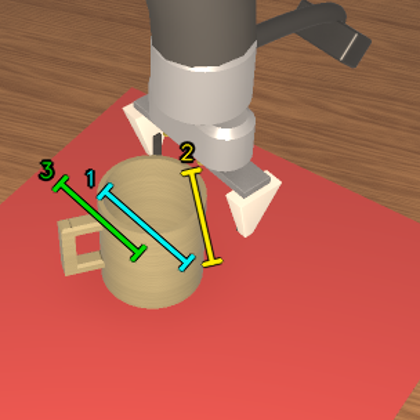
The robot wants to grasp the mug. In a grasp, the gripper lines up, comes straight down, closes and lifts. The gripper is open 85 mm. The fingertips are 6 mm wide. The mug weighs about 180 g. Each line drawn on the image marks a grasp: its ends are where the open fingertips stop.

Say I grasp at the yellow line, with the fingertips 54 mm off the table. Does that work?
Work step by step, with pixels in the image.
Open fingertips: (191, 171) and (212, 262)
Way in: clear.
The fingers overlap it by 24 mm from their tips.
They meet a corner or a slope.
That's too steep for friction to hold.
Answer: No
